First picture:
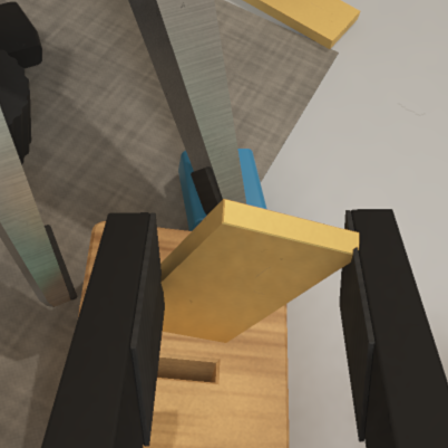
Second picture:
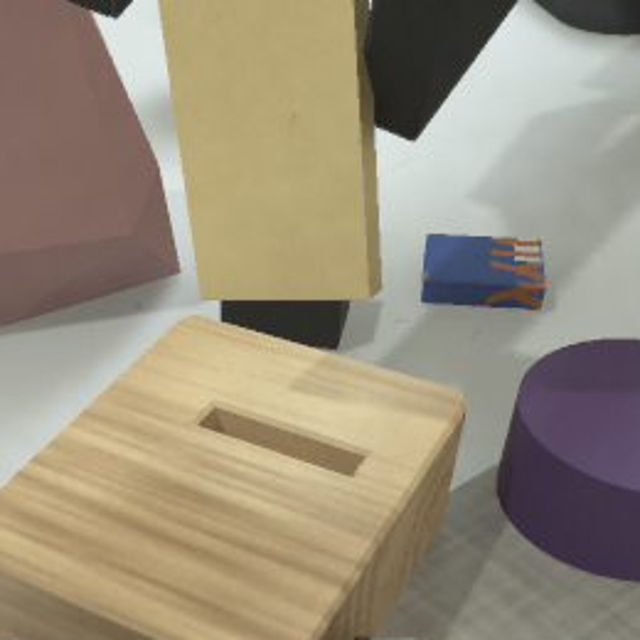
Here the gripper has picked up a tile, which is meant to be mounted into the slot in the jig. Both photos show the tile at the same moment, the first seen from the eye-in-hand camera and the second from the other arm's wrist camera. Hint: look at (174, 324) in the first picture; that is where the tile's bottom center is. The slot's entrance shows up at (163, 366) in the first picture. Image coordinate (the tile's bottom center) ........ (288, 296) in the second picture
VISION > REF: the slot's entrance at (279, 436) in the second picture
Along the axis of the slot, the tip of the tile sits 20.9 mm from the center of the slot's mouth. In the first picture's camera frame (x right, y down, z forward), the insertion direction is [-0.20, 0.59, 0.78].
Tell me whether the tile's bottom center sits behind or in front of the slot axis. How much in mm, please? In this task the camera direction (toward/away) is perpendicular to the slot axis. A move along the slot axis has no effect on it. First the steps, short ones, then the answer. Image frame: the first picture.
The first picture: bottom at (174, 324), slot at (163, 366)
The second picture: bottom at (288, 296), slot at (279, 436)
Let g be the gap along the axis, d the offset away from the first picture's camera, and s the offset to the right in the first picture
s ≈ 0.2 mm
In the first picture it looks 8.5 mm out along the axis: 0.45 g + 0.89 d = 8.5
In the second picture it looks 16.9 mm out along the axis: 0.78 g - 0.52 d + 0.35 s = 16.9
Solving: g = 20.9 mm, d = -1.0 mm
Answer: in front, 1.0 mm
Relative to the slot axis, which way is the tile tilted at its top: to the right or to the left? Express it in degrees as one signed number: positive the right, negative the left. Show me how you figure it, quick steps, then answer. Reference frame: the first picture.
Bottom at (174, 324)
50 mm back along its center line: (287, 233)
If it were straight, that would be at (212, 162)
The difference has a component of 87.7 px to the right
At about 6.62 px/mm, that's 87.7 / 6.62 = 13.2 mm
Its top leans asin(13.2 / 50) = 15° that way, so its bottom points to the left
Answer: 15
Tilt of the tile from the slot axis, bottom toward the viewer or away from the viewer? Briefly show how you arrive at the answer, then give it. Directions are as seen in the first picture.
Bottom at (174, 324)
50 mm back along its center line: (287, 233)
If it were straight, that would be at (212, 162)
The difference has a component of 40.8 px toward the viewer
At about 5.12 px/mm, that's 40.8 / 5.12 = 8.0 mm
Its top leans asin(8.0 / 50) = 9° that way, so its bottom points away from the viewer
Answer: away
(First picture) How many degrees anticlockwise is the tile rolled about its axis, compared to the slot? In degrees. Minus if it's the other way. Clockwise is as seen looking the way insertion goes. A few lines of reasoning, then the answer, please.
Across its bottom, its midline runs from (119, 314) to (226, 333)
Matched to the slot, that would run from (119, 312) to (226, 335)
So it's rolled about 1° anticlockwise
Answer: 1
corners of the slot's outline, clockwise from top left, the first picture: (110, 351), (216, 361), (216, 381), (108, 371)
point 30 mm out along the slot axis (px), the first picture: (180, 295)
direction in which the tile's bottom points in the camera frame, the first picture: [-0.43, 0.38, 0.82]
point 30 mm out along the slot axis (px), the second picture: (286, 228)
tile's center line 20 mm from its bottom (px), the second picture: (270, 114)
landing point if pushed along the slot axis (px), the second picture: (283, 432)
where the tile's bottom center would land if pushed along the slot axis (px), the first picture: (163, 370)
